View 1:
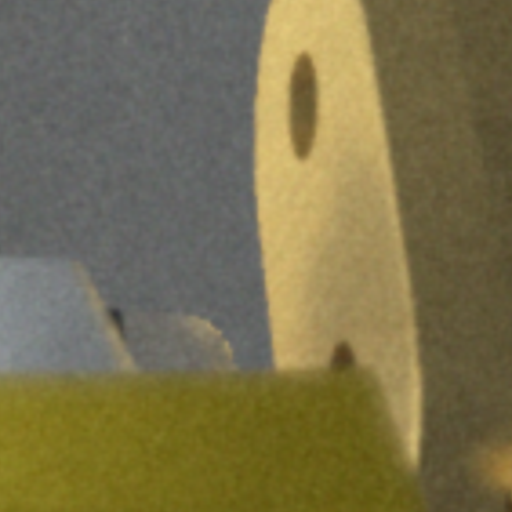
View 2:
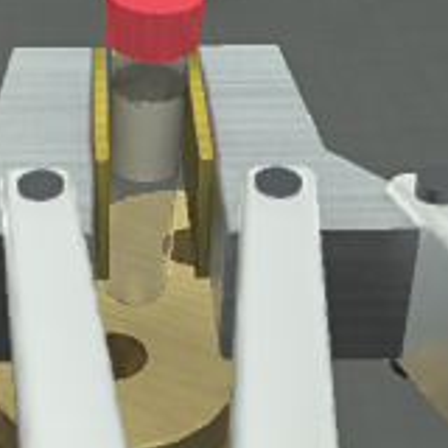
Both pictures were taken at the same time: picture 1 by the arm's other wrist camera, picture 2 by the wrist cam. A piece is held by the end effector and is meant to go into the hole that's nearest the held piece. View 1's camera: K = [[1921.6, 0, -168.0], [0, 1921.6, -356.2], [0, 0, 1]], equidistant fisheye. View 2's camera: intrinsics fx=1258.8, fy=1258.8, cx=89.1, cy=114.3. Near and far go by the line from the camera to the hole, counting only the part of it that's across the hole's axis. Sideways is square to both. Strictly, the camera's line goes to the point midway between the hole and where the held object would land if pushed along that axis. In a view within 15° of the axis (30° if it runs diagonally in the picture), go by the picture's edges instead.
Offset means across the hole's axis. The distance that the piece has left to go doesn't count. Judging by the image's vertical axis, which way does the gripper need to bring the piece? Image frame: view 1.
Down

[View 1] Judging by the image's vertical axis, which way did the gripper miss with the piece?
Up

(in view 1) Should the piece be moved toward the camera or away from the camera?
away from the camera

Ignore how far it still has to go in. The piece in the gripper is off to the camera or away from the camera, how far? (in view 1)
To the camera, 1.1 mm.

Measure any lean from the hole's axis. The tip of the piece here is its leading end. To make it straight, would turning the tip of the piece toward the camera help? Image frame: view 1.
Yes

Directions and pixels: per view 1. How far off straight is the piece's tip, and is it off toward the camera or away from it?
4°, away from the camera
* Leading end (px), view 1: [230, 370]
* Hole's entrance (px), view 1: [342, 400]
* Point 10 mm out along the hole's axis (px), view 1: [216, 404]
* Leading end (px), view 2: [132, 297]
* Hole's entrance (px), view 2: [112, 355]
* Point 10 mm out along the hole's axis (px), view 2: [112, 297]
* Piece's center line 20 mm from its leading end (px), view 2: [142, 172]
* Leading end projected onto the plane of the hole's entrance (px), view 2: [132, 351]
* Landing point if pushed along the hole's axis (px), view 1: [346, 366]

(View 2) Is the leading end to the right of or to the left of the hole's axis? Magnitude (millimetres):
Right, 2.7 mm

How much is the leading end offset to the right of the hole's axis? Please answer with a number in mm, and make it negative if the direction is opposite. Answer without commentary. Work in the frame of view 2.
+2.7
